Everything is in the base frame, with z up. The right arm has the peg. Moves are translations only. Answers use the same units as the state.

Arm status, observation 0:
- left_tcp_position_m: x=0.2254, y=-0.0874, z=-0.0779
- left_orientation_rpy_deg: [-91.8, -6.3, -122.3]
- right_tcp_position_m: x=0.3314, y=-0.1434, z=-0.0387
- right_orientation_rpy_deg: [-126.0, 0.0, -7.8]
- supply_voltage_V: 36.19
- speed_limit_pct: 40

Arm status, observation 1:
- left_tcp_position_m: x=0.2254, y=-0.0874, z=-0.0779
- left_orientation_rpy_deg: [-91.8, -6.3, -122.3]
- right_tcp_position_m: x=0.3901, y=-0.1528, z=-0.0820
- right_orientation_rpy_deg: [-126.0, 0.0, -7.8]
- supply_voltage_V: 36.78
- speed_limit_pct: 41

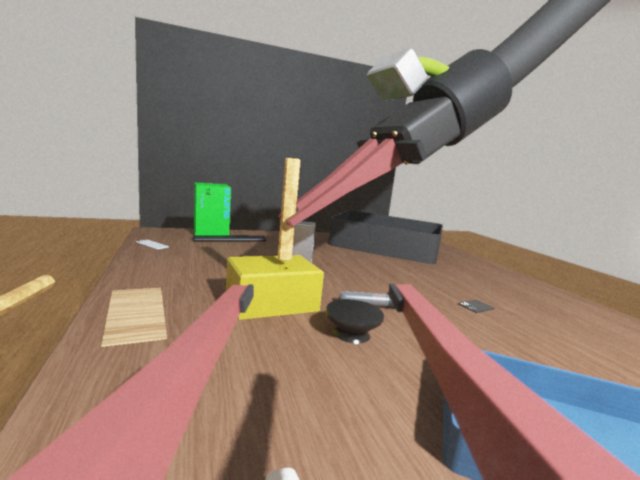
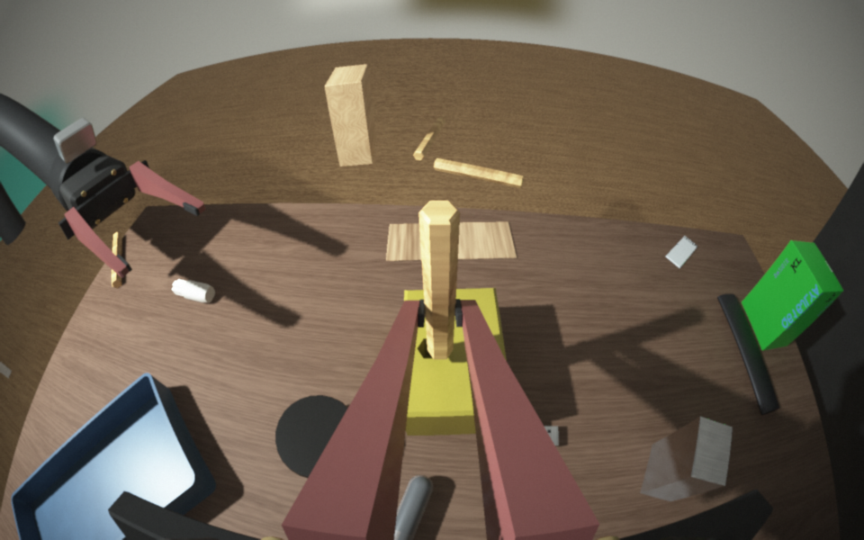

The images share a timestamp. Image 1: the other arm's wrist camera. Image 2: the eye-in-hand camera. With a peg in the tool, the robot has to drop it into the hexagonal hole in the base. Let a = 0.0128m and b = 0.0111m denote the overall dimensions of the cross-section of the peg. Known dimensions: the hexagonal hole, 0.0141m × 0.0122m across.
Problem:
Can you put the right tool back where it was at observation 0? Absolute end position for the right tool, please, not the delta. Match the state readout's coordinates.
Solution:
x=0.3314, y=-0.1434, z=-0.0387
